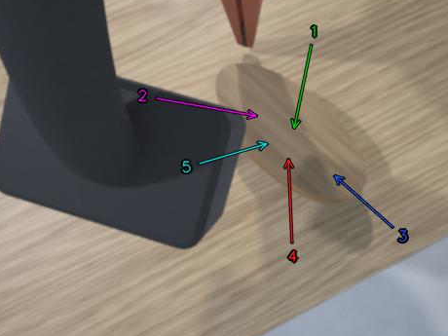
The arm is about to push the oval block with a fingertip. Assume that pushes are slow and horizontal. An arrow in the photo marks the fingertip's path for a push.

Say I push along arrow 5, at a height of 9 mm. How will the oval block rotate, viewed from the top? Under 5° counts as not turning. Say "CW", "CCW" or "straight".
straight
